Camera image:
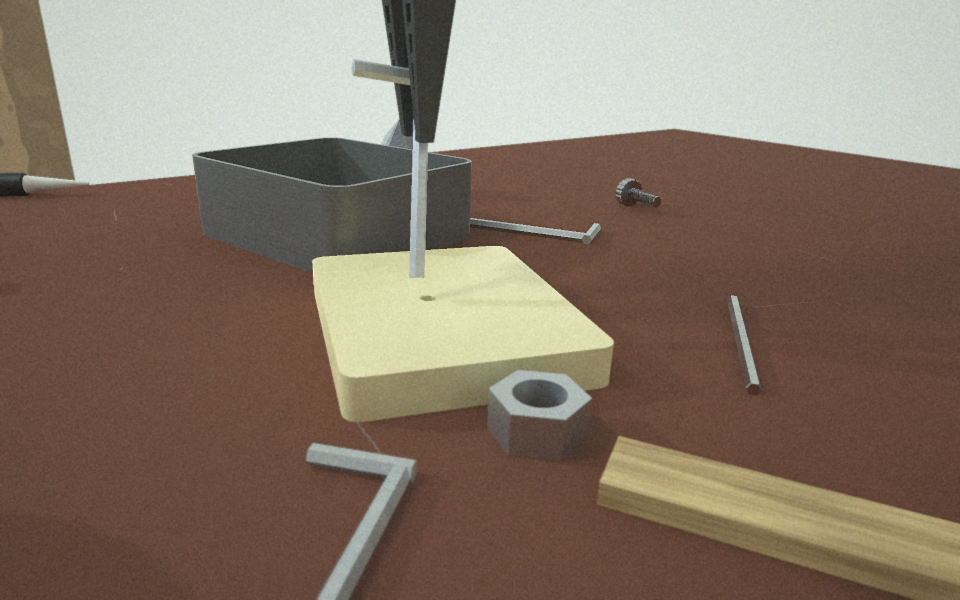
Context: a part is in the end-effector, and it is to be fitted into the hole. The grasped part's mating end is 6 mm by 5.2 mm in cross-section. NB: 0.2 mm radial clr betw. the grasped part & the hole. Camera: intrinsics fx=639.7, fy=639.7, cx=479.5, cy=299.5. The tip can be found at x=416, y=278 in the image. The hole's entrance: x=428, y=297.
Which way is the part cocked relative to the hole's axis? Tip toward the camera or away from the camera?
Toward

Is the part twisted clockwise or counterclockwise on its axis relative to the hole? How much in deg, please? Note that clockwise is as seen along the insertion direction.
Unclear from this view: somewhere between 21° clockwise and 9° counterclockwise. I'd look again from closer, or from another side.

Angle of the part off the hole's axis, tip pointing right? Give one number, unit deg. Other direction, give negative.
-2

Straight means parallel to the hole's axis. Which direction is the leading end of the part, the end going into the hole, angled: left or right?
left

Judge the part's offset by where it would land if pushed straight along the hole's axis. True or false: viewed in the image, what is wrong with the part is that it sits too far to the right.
False

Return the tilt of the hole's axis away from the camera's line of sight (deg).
68

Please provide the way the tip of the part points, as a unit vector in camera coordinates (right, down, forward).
[-0.03, 1.00, 0.03]

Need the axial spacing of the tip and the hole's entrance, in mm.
8.5

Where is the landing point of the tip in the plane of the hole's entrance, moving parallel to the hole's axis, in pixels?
x=416, y=299

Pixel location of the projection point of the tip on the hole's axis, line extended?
x=428, y=276
